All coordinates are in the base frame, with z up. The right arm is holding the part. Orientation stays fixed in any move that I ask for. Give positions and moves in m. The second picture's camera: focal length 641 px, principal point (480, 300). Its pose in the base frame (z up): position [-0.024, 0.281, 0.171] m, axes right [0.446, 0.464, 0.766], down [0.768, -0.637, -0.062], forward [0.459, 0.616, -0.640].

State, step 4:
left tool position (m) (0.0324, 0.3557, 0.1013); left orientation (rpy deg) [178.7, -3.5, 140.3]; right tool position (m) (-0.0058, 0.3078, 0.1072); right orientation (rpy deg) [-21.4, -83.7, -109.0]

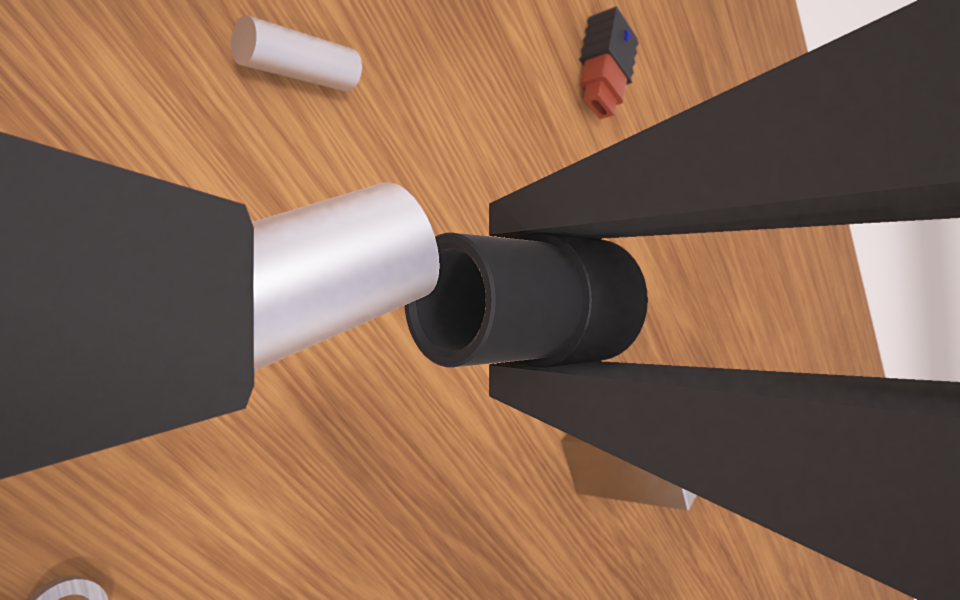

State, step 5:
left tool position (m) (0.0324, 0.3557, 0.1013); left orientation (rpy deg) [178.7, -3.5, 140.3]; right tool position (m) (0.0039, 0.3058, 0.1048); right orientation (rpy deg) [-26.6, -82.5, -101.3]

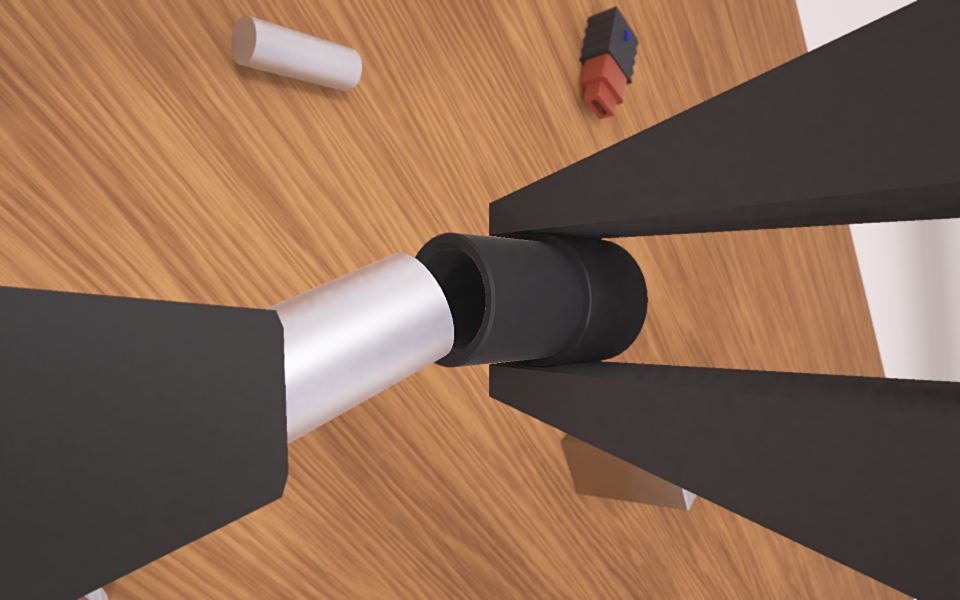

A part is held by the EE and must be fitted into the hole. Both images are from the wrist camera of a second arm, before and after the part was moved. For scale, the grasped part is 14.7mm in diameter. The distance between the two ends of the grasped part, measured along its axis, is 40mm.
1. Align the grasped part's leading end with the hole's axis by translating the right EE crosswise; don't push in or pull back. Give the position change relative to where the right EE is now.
(-0.0006, 0.0009, -0.0042)

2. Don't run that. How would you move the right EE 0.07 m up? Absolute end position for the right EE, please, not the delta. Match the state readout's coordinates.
(0.0039, 0.3058, 0.1748)

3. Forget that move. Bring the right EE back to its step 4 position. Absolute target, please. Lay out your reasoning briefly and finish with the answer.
Now at (0.0039, 0.3058, 0.1048)
Move by (-0.0097, 0.0020, 0.0024)
x: 0.0039 - 0.0097 = -0.0058
y: 0.3058 + 0.0020 = 0.3078
z: 0.1048 + 0.0024 = 0.1072
Answer: (-0.0058, 0.3078, 0.1072)
